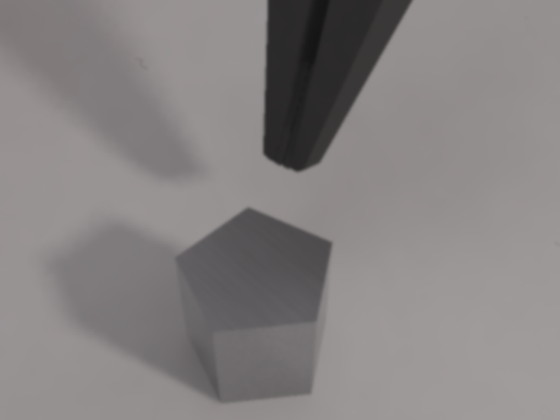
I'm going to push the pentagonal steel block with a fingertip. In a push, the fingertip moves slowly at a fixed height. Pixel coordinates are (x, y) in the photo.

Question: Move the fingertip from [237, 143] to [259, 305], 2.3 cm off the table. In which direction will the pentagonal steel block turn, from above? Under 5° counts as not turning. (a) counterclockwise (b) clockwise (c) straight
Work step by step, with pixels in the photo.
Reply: In the photo, it goes mostly down.
The center of mass is at [258, 310]. Projected to the push's height, it's at [257, 298].
The push's line passes through the center of mass.
Pushing down, through the center of mass, slides it with almost no turn.
Answer: c
